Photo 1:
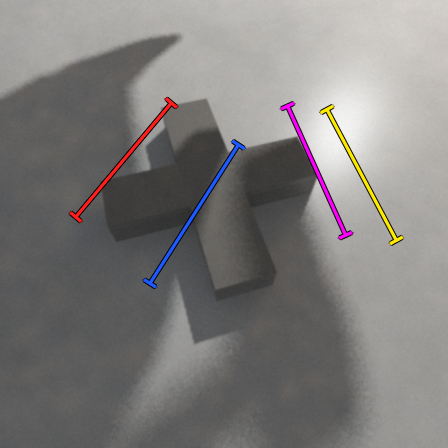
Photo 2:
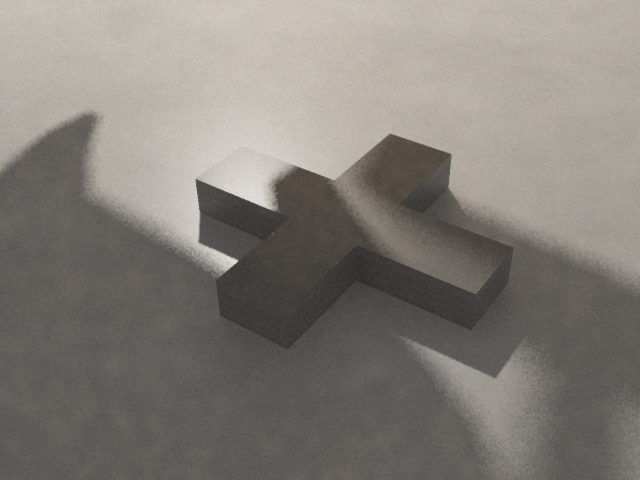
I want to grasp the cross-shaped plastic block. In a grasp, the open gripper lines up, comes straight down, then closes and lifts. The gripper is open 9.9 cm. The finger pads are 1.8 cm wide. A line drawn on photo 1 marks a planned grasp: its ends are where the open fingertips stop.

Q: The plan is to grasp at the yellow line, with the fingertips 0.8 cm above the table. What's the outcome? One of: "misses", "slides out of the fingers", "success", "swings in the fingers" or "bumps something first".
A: misses
